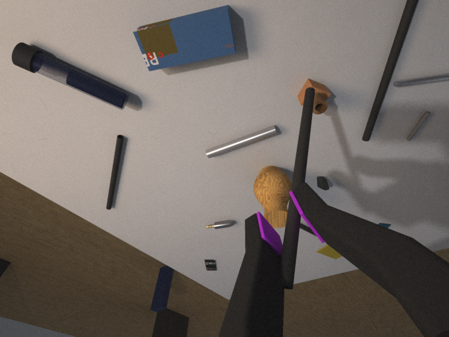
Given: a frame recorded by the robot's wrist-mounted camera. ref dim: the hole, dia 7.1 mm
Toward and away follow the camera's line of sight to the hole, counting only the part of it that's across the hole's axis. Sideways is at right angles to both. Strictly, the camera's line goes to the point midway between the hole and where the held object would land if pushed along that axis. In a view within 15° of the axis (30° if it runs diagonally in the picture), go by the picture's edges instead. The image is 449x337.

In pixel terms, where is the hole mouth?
(319, 107)

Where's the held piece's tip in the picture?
(310, 91)

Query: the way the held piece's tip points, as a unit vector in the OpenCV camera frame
[0.27, -0.80, 0.54]

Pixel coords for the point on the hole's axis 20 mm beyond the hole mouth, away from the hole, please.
(326, 120)

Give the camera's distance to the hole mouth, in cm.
22.5 cm

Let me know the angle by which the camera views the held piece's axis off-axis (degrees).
37

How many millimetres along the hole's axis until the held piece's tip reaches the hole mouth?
14 mm

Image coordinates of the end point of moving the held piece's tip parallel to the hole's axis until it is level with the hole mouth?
(306, 83)

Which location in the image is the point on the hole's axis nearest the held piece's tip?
(323, 115)

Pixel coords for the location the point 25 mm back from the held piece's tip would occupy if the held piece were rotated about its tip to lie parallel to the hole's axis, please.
(318, 107)

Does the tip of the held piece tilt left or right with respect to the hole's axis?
Right

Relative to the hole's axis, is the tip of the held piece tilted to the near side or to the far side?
Near side

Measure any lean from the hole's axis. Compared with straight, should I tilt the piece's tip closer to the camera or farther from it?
Farther from the camera.

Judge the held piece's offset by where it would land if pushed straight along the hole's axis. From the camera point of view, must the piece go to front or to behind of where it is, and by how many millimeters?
To behind, 26 mm

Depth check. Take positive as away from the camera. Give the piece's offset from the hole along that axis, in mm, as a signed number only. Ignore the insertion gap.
-26
